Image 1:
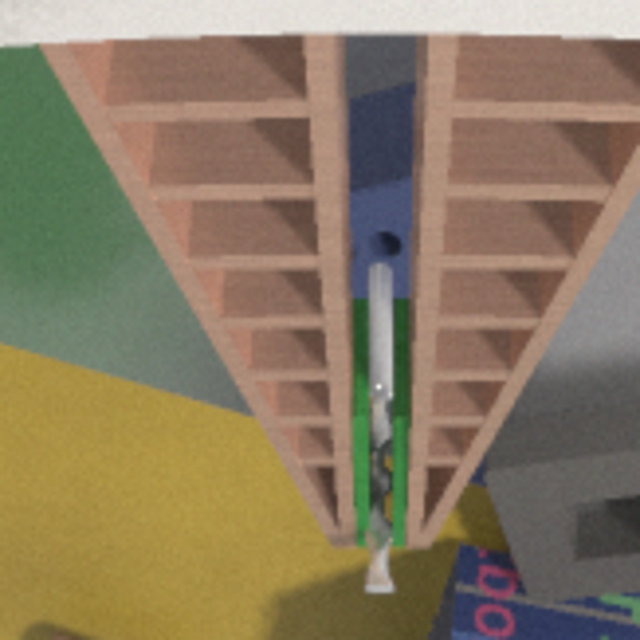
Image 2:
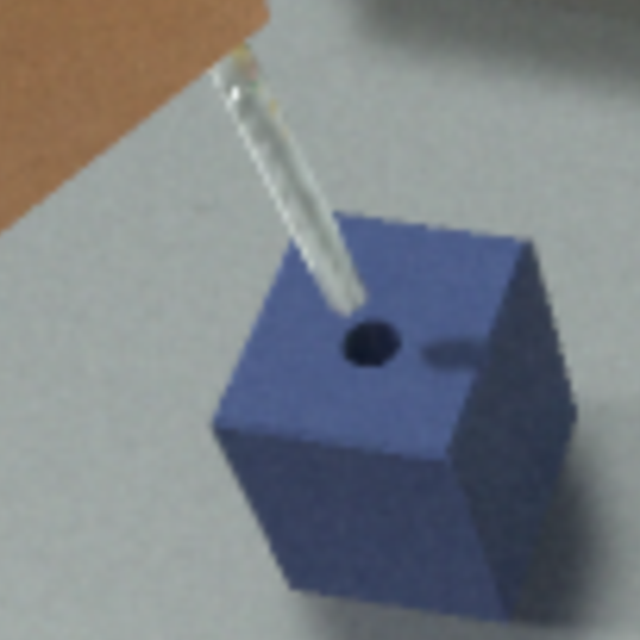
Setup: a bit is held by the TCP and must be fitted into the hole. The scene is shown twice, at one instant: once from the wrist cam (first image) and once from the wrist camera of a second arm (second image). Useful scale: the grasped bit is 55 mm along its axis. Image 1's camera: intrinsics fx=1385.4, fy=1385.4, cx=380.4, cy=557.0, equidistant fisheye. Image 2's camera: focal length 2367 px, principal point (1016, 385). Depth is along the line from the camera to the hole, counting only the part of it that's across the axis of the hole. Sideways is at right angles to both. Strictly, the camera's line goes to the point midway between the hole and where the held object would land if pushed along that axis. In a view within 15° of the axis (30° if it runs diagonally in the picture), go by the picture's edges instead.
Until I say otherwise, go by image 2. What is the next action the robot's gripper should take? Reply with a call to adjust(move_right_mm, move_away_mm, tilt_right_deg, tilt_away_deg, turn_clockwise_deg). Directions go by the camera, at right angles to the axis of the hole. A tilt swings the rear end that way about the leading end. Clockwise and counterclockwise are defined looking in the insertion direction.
adjust(0.5, 0.3, 4, -5, 0)

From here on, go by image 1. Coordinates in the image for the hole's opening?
(385, 244)

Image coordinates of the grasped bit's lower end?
(379, 270)

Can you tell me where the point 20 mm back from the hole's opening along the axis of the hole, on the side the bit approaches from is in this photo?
(369, 338)

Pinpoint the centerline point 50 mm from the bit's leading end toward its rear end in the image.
(379, 551)

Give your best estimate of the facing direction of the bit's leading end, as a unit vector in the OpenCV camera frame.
[0.00, -0.77, 0.64]

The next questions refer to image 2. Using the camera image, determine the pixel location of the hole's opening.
(371, 343)

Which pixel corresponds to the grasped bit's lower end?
(348, 300)

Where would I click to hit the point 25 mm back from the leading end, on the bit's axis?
(238, 76)

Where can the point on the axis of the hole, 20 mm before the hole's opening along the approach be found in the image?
(313, 187)

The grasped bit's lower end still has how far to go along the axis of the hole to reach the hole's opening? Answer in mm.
6.6 mm

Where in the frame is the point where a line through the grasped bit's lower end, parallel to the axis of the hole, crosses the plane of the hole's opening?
(367, 348)

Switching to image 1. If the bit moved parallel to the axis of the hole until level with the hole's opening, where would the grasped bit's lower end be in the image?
(384, 241)

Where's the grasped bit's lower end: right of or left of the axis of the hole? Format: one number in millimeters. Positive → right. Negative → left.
-0.1
